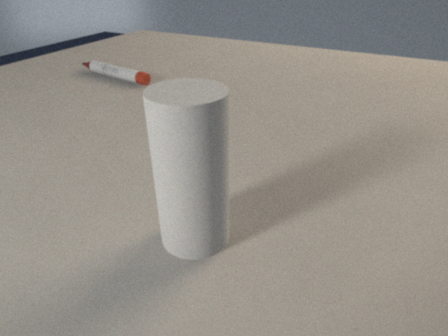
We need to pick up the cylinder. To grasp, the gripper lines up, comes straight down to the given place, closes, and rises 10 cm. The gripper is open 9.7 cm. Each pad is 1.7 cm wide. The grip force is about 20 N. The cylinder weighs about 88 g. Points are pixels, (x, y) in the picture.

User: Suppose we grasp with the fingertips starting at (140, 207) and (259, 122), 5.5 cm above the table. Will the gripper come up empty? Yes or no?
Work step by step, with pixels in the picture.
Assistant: Way in: clear.
The fingers overlap it by 3.0 cm from their tips.
Width at the pads: 3.7 cm
Once gripped, the pads press on it about 15° from head-on.
Weight: about 88 g
Center of mass: (191, 172), 1.3 cm horizontally from the middle of where it's gripped
The pads can hold that.
Answer: No
